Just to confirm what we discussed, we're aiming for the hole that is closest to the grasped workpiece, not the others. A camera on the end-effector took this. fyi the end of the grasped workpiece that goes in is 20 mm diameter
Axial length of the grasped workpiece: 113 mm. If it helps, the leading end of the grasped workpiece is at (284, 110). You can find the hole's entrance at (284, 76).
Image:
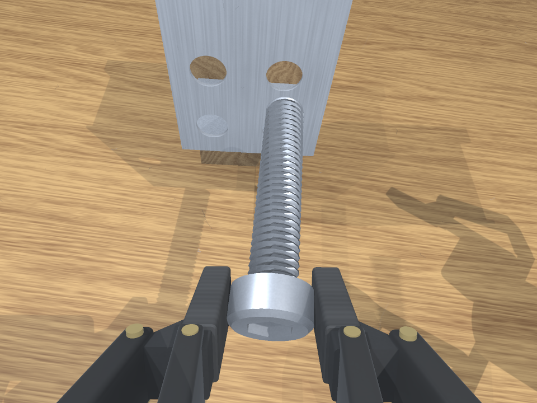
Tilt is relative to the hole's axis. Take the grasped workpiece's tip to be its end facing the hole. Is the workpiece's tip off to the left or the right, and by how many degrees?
The right, 3°
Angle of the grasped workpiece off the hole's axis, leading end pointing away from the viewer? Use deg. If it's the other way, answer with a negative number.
+2
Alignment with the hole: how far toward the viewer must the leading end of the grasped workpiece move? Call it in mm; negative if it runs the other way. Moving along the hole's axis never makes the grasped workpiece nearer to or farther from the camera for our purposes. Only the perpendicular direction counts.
0.0
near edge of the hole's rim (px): (284, 60)
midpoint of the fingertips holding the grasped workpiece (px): (271, 289)
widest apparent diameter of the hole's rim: 37 px
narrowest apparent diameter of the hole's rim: 30 px
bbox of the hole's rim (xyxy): [266, 61, 302, 91]
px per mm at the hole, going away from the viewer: 1.5
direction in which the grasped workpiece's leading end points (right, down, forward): [0.07, -0.81, 0.58]
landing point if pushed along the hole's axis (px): (284, 76)
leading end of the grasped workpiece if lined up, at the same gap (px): (284, 110)
